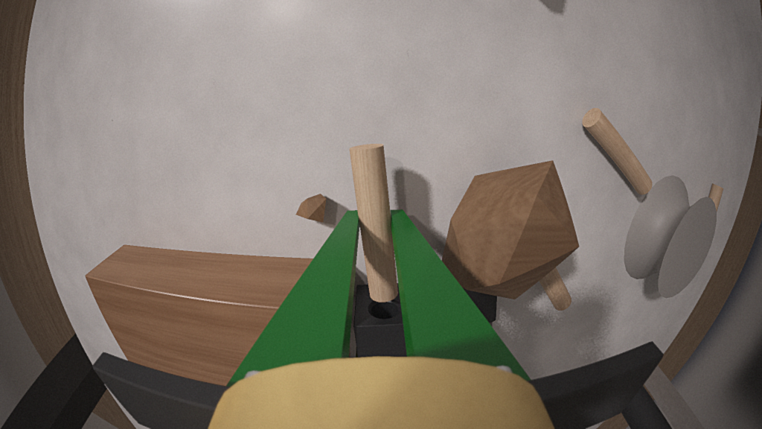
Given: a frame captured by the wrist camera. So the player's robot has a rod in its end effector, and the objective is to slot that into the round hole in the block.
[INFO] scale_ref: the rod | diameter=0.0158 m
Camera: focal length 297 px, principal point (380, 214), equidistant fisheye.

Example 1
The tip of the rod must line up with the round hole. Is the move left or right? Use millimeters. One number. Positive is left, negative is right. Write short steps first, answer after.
Tip at (383, 293), round hole at (384, 307)
Gap along the axis ≈ 10.7 mm
Pushed straight in, it lands at (384, 307)
Its miss has a component of 0.0 px right
Scale that way ≈ 1.73 px/mm
Offset = 0.0 / 1.73 = 0.0 mm
Final answer: 0.0

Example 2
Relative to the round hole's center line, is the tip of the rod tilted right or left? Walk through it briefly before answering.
Tip at (383, 293)
50 mm back along its center line: (373, 210)
If it were straight, that would be at (379, 209)
The difference has a component of 5.7 px left
At about 2.06 px/mm, that's 5.7 / 2.06 = 2.8 mm
Its rear end leans asin(2.8 / 50) = 3° that way, so its tip points right
Final answer: right

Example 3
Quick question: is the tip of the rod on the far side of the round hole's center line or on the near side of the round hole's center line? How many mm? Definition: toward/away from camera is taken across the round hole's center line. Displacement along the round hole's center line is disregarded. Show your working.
Tip at (383, 293), round hole at (384, 307)
Gap along the axis ≈ 10.7 mm
Pushed straight in, it lands at (384, 307)
Its miss has a component of 0.1 px to the near side
Scale that way ≈ 1.08 px/mm
Offset = 0.1 / 1.08 = 0.1 mm
Final answer: near side, 0.1 mm
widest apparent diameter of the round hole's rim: 28 px
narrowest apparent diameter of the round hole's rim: 17 px
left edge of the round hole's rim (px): (370, 308)
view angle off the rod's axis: 53 degrees
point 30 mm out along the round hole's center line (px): (382, 264)
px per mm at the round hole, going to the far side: 1.1
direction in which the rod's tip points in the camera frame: [0.10, 0.93, 0.36]
